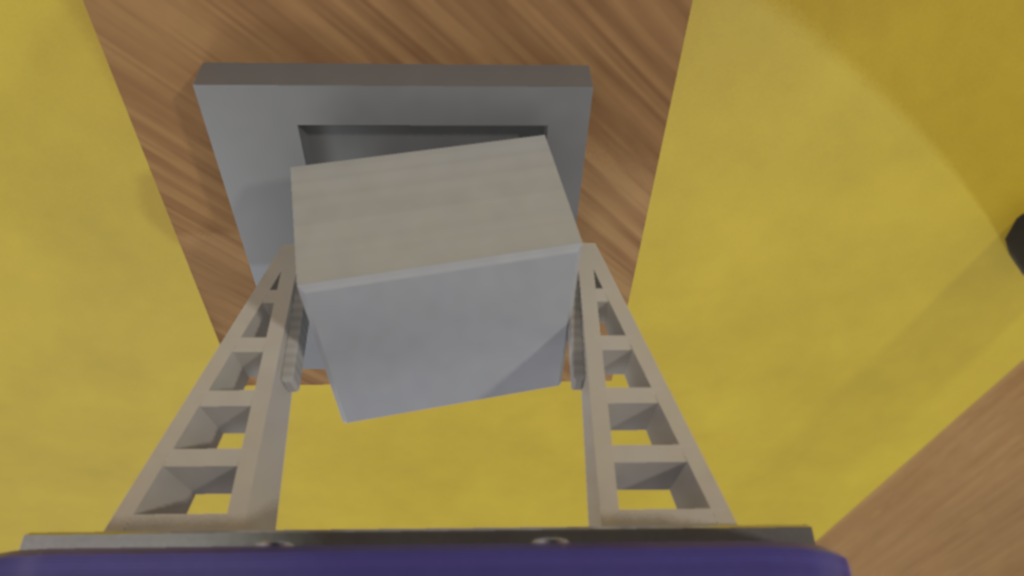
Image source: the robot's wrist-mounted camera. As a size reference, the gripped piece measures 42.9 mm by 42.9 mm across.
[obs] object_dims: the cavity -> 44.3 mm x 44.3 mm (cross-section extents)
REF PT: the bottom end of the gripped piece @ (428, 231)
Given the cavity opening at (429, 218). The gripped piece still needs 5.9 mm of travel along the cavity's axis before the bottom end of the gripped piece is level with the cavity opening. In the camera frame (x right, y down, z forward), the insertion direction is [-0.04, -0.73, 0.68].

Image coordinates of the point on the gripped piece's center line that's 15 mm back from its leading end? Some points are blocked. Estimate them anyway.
(440, 292)
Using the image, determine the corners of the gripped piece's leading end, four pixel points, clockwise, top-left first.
(297, 166), (537, 136), (528, 280), (337, 309)
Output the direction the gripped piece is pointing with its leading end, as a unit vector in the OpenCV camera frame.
[-0.21, -0.78, 0.58]
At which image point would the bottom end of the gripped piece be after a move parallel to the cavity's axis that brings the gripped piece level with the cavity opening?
(429, 210)
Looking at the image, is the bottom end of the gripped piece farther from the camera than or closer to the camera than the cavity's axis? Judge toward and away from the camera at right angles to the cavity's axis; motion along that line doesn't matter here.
Closer
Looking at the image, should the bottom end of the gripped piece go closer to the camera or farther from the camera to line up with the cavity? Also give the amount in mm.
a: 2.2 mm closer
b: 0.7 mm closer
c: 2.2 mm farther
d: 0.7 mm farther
c
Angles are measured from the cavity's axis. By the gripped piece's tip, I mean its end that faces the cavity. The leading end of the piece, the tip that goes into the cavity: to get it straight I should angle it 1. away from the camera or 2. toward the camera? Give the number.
1
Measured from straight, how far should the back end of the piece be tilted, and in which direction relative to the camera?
5.2°, toward the camera
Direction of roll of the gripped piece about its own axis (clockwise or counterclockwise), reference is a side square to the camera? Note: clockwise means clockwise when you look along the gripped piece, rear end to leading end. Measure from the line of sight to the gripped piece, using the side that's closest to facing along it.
Clockwise
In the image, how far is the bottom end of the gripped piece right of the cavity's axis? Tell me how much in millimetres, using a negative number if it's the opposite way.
-0.2
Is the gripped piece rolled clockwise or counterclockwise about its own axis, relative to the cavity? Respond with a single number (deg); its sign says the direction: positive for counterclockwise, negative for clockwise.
1.2
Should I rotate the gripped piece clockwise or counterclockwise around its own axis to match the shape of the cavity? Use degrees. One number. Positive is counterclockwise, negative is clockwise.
-1.2
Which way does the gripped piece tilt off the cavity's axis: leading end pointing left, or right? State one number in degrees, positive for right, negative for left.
-10.6
